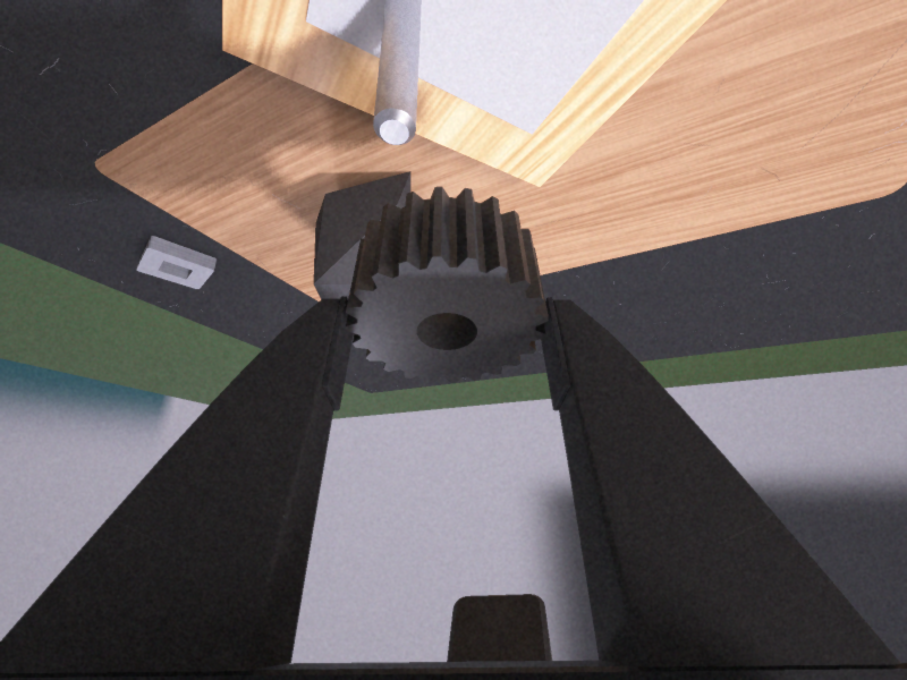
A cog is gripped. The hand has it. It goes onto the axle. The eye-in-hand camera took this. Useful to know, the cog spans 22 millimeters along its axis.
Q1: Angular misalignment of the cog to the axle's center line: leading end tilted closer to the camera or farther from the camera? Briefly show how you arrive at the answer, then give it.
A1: If it were straight, the cog would be seen about 57° from end-on
It's seen about 43° from end-on
Its rear end leans 57 - 43 = 14° closer to the camera, so its leading end points farther from the camera
Final answer: farther
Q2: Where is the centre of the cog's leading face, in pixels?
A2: (447, 265)
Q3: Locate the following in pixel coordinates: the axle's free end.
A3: (394, 132)
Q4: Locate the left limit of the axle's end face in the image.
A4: (379, 131)
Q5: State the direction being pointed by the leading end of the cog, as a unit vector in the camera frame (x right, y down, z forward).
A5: [-0.01, -0.80, 0.60]
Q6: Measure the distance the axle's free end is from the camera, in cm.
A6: 13.3 cm
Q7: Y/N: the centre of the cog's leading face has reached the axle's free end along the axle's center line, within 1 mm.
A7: no
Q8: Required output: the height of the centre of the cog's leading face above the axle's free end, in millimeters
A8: 45.3 mm
